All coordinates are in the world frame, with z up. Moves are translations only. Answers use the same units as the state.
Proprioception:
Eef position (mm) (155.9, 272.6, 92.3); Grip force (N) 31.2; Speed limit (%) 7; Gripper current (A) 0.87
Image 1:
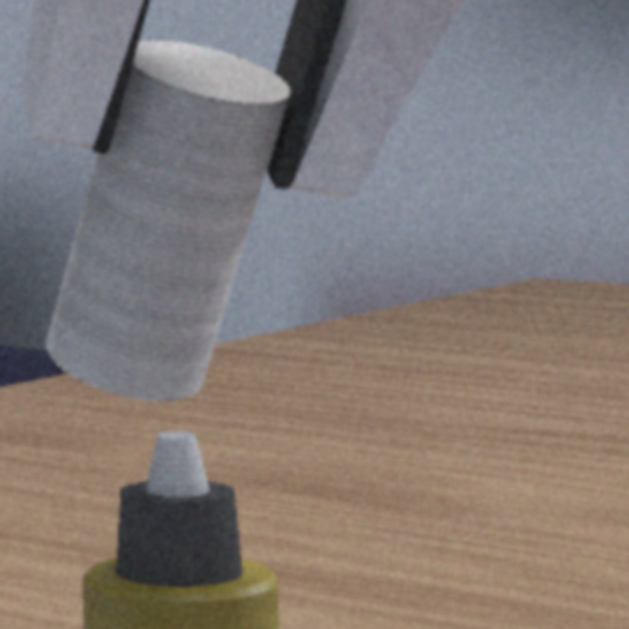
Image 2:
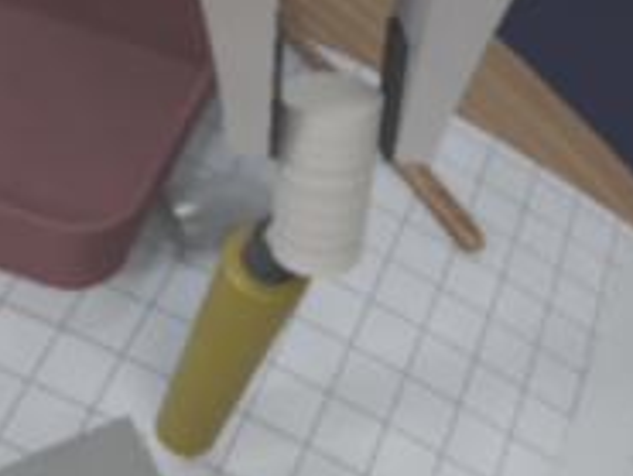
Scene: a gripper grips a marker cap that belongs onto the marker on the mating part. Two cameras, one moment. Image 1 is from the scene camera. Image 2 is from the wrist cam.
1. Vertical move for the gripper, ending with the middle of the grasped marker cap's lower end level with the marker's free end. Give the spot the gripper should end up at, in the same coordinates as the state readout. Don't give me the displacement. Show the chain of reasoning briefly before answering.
Now at (155.9, 272.6, 92.3)
Move by (0.0, 0.0, -5.4)
x: 155.9 + 0.0 = 155.9
y: 272.6 + 0.0 = 272.6
z: 92.3 - 5.4 = 86.9
Final answer: (155.9, 272.6, 86.9)
